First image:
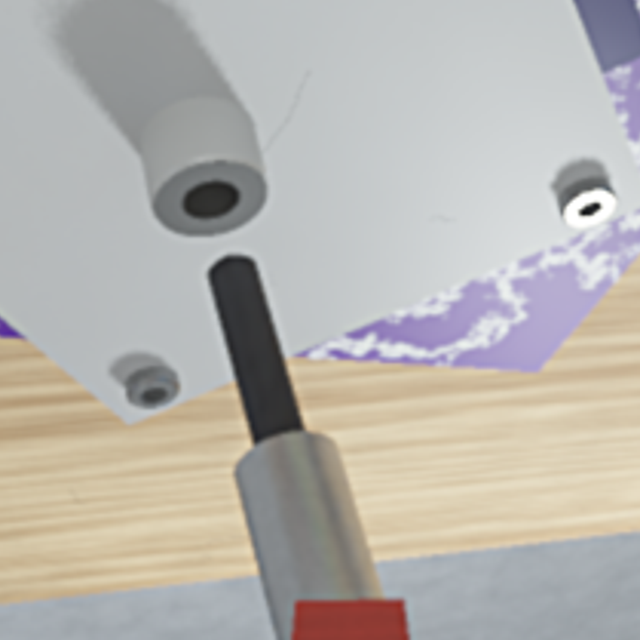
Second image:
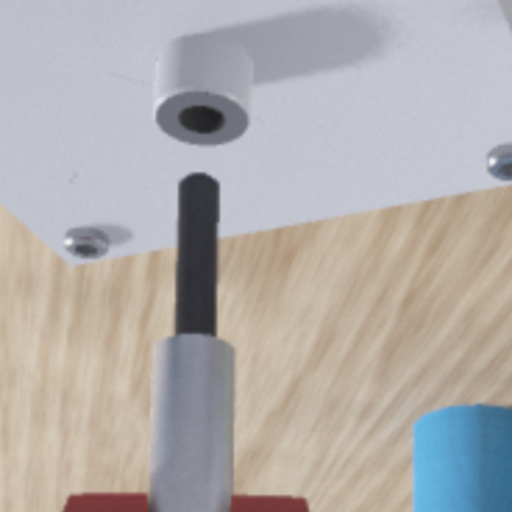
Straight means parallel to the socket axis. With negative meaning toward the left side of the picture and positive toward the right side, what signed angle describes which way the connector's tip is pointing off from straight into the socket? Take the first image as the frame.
-2.3°
